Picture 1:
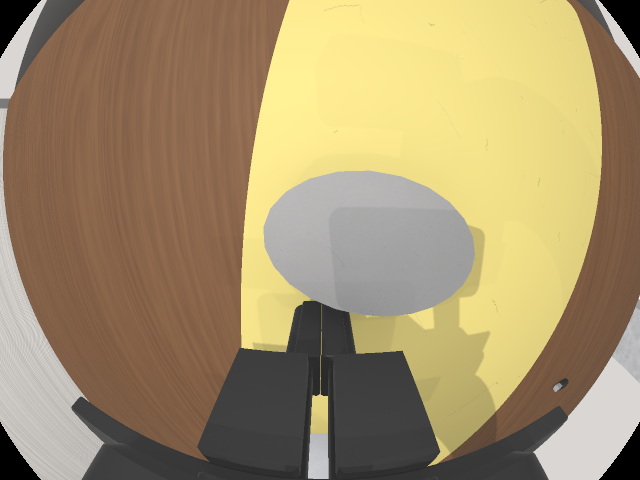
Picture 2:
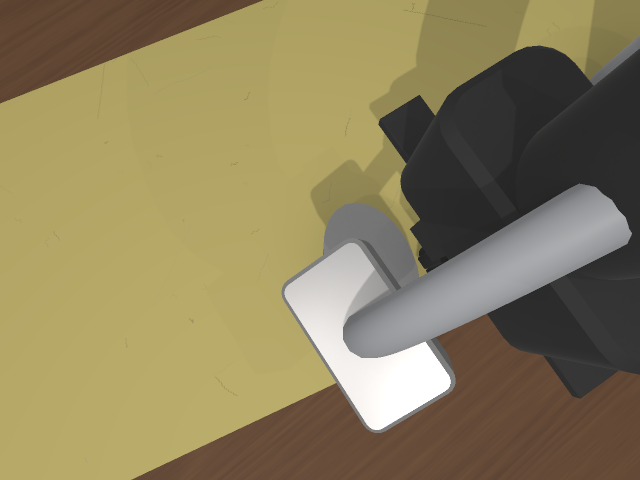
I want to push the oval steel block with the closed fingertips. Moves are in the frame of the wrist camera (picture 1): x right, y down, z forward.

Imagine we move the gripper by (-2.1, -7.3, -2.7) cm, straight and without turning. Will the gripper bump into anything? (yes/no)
yes
